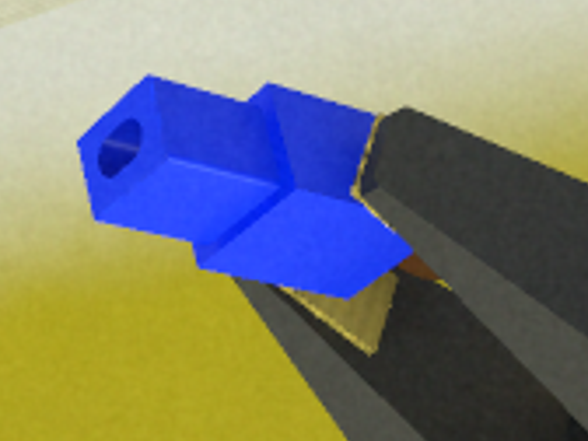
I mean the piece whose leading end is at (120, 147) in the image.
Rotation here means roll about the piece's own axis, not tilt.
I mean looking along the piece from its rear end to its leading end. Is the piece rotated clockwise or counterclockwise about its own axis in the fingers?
clockwise
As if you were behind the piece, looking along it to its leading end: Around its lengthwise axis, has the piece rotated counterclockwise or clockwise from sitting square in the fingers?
clockwise
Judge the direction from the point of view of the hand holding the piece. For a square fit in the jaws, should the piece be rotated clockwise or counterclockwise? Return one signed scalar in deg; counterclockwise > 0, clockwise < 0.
+12.5
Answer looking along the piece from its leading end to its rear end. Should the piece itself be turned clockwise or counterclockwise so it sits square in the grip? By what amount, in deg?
clockwise, 12.5 deg
